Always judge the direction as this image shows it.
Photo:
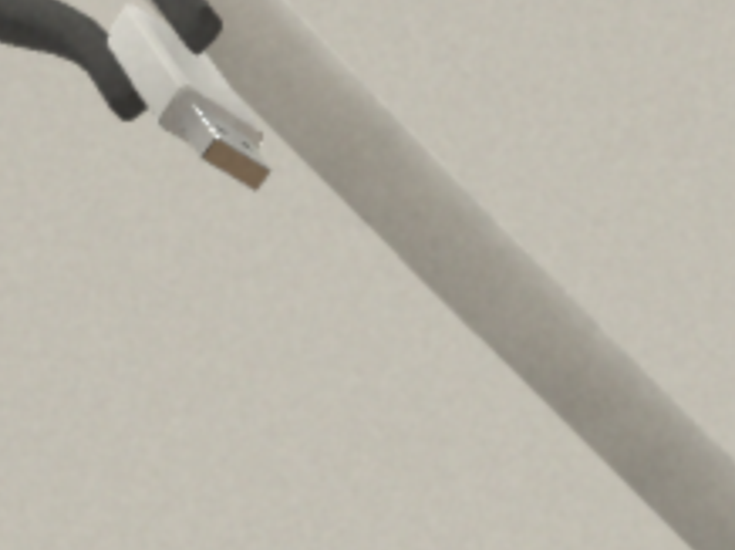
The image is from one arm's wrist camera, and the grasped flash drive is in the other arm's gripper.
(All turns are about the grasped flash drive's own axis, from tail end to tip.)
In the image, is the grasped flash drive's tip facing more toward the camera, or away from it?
Toward
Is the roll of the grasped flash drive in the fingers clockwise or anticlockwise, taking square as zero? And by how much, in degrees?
Anticlockwise, 12 degrees
